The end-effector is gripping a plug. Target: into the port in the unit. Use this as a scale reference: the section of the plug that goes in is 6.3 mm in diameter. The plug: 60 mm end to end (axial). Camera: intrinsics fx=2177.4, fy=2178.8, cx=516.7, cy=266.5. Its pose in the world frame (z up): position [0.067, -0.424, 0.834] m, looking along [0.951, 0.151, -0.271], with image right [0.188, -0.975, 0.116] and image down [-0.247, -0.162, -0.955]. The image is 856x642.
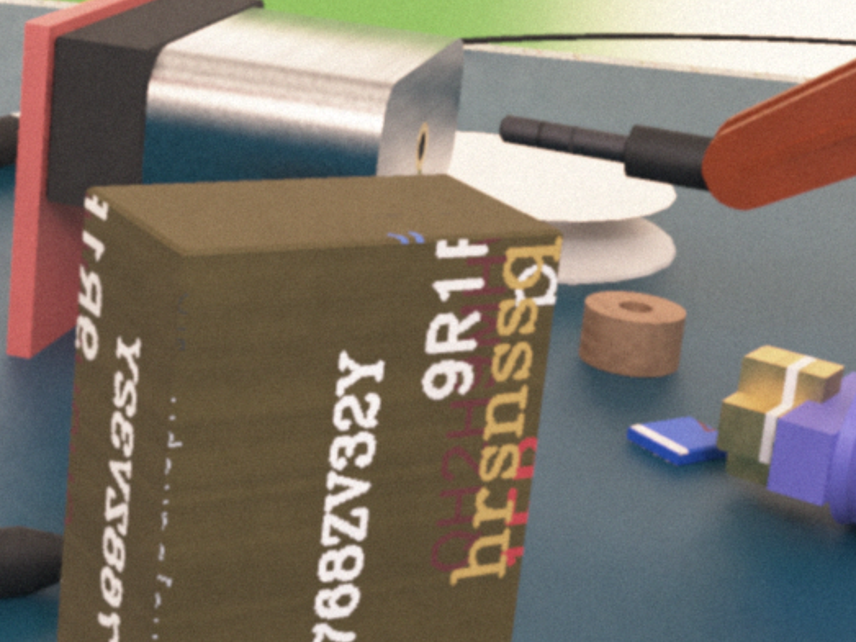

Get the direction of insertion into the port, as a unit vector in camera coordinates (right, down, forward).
[-0.98, -0.16, 0.15]
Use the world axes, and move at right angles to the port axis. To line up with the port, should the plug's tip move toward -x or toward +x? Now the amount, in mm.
+x, 5.9 mm
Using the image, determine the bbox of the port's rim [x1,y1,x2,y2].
[417, 131, 425, 161]
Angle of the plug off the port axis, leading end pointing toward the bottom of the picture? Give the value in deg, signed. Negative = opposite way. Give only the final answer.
-1
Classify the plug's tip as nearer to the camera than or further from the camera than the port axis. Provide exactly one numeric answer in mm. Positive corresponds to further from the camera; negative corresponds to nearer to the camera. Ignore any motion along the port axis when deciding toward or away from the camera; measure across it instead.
-7.7
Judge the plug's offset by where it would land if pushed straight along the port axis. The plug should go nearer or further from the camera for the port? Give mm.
Further, 7.7 mm.
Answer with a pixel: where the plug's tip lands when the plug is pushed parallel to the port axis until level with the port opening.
(419, 115)
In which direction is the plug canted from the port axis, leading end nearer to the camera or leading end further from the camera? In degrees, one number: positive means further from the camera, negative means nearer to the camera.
+7
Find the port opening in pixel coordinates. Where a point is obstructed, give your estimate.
(421, 146)
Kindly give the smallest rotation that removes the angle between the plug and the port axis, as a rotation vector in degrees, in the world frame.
[0, 0, 7]
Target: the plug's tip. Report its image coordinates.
(502, 128)
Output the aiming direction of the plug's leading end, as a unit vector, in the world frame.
[0.12, 0.99, -0.01]
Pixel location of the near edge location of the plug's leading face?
(499, 127)
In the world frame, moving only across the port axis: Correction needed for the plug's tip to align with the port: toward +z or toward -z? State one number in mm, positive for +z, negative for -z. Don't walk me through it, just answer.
-8.4
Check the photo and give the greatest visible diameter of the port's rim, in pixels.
29 px
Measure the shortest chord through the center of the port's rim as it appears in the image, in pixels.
6 px
